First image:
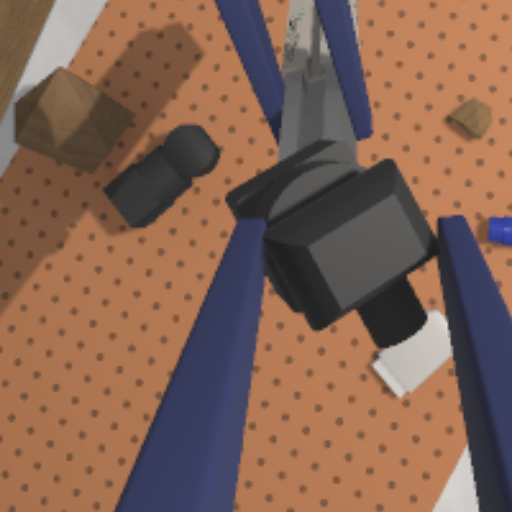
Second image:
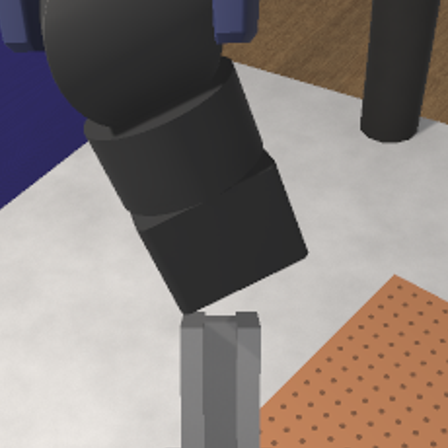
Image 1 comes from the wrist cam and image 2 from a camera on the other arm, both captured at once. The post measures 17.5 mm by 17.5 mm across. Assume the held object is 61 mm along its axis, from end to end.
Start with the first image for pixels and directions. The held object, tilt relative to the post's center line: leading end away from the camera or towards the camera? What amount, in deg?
32° away
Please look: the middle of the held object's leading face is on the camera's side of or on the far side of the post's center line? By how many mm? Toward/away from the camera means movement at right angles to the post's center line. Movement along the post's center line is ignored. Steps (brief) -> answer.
The first image: leading end at x=301, y=216, post at x=317, y=196
The second image: leading end at x=229, y=254, post at x=220, y=319
Let g be the gap along the axis, d the offset away from the first image's camera, and s the offset to the right in the first image
s ≈ -3.8 mm
In the first image it looks 4.9 mm out along the axis: 0.59 g + 0.81 d + 0.01 s = 4.9
In the second image it looks 13.9 mm out along the axis: 0.98 g + 0.2 d + 0.07 s = 13.9
Solving: g = 15.5 mm, d = -5.2 mm
Answer: 5.2 mm to the camera's side
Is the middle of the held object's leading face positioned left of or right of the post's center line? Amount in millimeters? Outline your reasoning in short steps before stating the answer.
Leading end at x=301, y=216, post at x=317, y=196
Gap along the axis ≈ 15.6 mm
Pushed straight on, it lands at x=304, y=178
Its miss has a component of 14.7 px left
Scale that way ≈ 3.89 px/mm
Offset = 14.7 / 3.89 = 3.8 mm
Answer: 3.8 mm left
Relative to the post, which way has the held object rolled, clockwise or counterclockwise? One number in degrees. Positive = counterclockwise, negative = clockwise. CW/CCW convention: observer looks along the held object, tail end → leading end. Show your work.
Across its leading end, its midline runs from x=250, y=247 to x=351, y=186
Matched to the post, that would run from x=246, y=237 to x=355, y=195
So it's rolled about 10° counterclockwise
Answer: 10
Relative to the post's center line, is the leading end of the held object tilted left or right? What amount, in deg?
12° left
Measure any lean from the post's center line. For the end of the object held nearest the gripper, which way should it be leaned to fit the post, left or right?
left
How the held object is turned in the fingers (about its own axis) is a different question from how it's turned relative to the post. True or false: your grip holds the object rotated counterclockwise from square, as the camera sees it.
True
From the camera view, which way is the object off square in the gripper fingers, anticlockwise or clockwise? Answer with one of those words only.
anticlockwise
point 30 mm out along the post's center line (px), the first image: x=314, y=274
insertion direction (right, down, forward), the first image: [-0.01, -0.44, 0.90]
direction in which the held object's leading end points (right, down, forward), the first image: [-0.25, 0.09, 0.97]
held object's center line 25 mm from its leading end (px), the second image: x=183, y=153
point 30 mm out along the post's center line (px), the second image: x=220, y=184
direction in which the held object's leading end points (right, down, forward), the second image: [0.36, 0.72, 0.59]
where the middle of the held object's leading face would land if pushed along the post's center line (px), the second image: x=229, y=325
